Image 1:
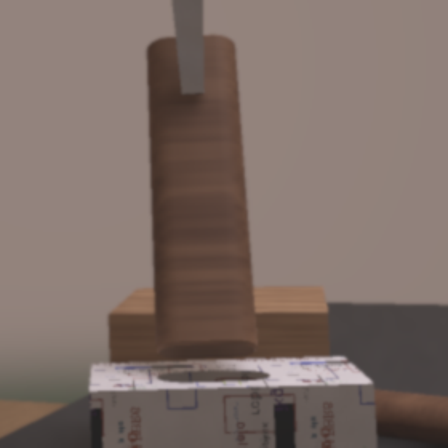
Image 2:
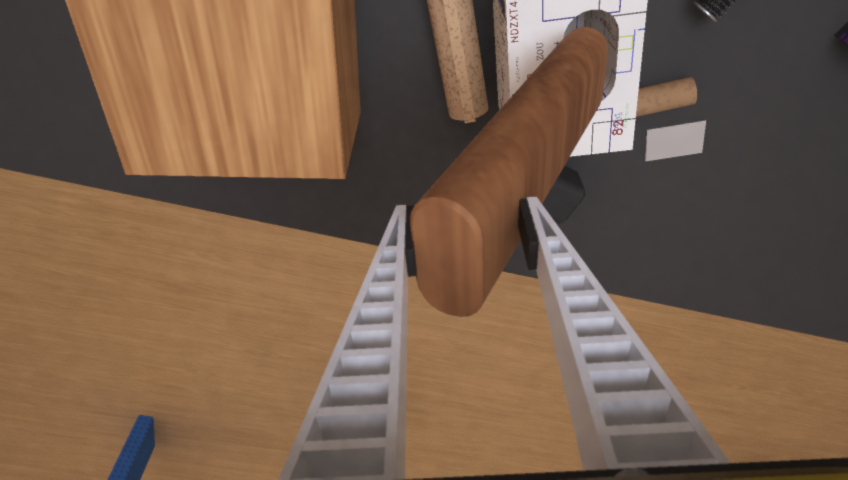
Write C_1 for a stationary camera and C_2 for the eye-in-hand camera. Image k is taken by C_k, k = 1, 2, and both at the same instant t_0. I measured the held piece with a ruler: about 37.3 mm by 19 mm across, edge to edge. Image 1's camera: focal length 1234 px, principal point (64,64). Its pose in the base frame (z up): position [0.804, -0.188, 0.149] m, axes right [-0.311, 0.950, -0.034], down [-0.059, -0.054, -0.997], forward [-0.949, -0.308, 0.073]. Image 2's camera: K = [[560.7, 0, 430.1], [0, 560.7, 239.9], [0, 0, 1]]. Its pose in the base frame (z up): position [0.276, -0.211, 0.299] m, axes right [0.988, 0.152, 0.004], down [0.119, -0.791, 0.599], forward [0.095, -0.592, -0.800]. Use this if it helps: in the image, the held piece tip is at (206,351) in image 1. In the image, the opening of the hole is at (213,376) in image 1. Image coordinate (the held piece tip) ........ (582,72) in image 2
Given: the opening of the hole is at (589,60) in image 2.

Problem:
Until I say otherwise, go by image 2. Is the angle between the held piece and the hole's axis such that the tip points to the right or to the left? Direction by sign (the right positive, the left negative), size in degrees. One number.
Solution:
+26.6
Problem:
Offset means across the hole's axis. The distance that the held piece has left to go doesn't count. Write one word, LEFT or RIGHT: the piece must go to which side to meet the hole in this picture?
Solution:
RIGHT
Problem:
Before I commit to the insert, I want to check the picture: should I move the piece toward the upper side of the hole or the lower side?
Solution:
Move it toward the upper side in the picture.
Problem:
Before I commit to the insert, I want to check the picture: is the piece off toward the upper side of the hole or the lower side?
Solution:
It's off toward the lower side in the picture.
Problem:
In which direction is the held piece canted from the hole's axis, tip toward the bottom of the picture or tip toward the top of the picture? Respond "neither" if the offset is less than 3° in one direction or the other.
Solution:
neither
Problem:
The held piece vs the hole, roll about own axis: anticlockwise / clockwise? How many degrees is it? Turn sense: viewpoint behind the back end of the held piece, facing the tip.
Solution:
Clockwise, 3.6°
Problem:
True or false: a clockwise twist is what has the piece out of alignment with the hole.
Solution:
True
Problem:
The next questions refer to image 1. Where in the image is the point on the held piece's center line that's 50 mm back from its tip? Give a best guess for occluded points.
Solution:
(200,225)
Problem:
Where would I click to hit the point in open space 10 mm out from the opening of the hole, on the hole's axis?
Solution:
(212,348)
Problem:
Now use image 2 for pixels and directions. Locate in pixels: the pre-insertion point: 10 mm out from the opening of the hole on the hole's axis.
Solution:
(595,68)
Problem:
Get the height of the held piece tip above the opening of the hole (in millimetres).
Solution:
8.1 mm
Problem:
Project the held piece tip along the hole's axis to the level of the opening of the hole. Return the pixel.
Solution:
(578,65)
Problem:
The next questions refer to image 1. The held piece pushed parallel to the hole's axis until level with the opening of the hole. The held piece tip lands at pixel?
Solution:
(207,374)
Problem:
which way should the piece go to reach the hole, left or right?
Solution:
right
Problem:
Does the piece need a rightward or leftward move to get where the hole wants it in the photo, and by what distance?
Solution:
Rightward, 2.0 mm
